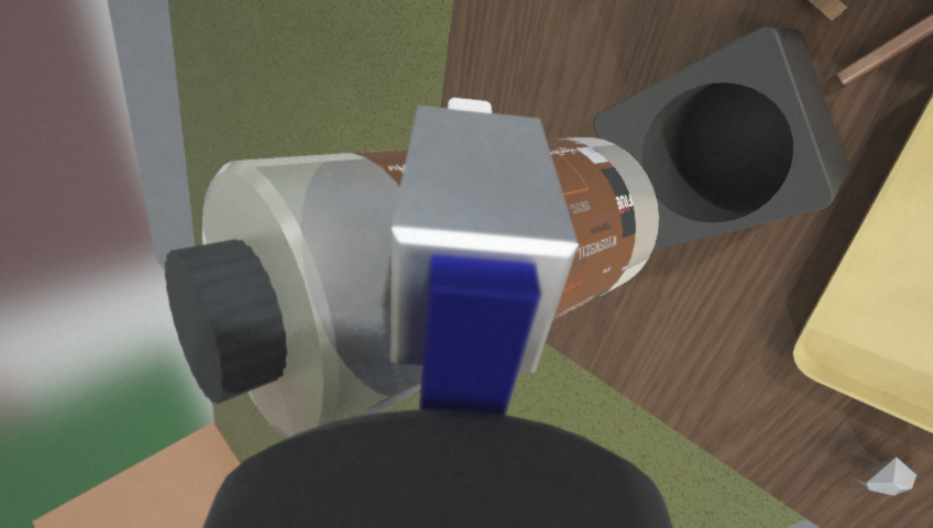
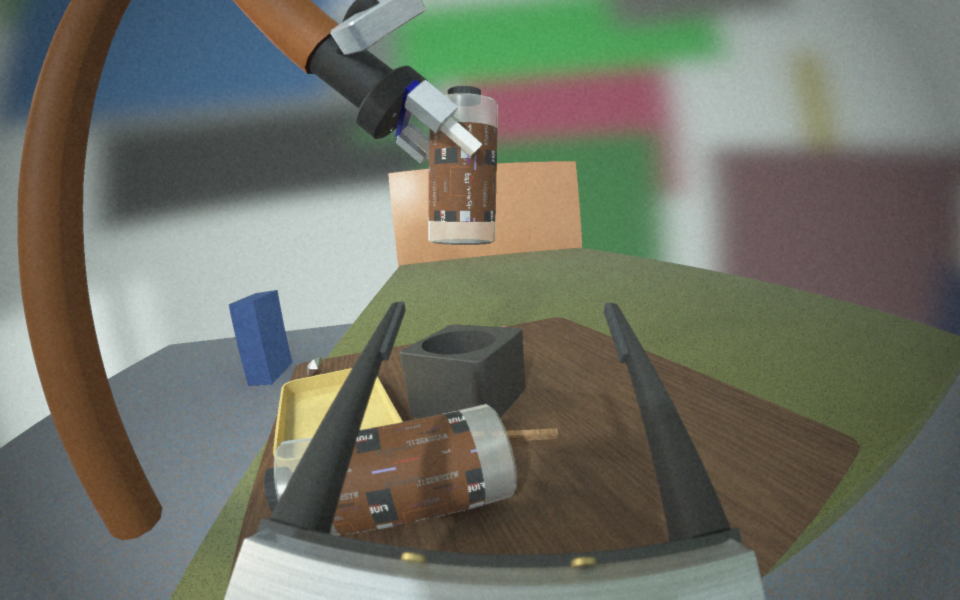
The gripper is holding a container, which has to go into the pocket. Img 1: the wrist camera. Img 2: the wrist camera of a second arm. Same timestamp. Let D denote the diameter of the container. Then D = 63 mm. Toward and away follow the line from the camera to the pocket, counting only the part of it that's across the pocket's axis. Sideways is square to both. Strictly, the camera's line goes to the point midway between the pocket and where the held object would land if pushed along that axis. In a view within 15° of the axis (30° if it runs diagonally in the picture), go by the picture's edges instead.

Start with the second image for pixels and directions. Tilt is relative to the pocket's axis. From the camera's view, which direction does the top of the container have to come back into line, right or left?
Left
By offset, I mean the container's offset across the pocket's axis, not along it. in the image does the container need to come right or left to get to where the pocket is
left
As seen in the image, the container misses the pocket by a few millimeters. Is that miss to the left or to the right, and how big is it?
To the right, 13 mm
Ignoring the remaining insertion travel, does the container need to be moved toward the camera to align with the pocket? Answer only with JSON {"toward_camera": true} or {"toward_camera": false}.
{"toward_camera": true}
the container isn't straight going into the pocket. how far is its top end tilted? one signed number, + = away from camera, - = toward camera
-4°
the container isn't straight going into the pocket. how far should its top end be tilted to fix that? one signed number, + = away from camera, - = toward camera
+4°
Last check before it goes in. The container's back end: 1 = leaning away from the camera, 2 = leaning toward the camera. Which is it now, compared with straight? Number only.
2
